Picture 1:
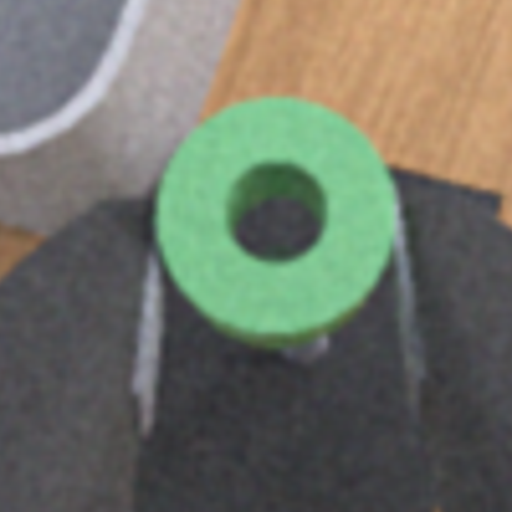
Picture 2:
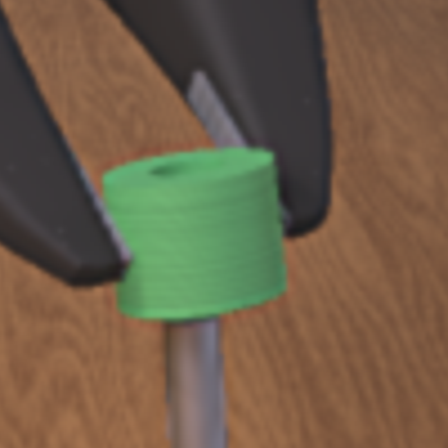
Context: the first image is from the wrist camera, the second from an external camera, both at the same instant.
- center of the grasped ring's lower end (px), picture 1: (278, 241)
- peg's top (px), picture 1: (281, 279)
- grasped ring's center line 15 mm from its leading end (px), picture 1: (276, 217)
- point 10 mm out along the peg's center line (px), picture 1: (276, 264)
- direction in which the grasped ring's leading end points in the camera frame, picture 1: [-0.01, 0.32, 0.95]
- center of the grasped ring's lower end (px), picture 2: (203, 298)
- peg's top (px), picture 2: (191, 317)
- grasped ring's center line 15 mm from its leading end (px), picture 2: (190, 189)
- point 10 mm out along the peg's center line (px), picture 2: (186, 244)
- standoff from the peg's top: 3 mm
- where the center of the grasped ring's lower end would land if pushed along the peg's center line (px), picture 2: (204, 321)
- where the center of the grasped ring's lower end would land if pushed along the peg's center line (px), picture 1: (280, 247)

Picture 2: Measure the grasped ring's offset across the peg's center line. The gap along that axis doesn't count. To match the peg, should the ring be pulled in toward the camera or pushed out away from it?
Pushed out

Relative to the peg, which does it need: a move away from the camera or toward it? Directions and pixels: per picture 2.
away

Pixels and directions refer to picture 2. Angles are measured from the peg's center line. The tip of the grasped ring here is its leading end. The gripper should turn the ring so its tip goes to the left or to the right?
So the tip goes to the left.

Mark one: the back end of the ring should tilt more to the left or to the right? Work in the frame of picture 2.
right

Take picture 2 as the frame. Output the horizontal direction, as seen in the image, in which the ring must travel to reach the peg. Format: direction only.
left

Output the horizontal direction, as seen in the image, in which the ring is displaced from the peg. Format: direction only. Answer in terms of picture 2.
right
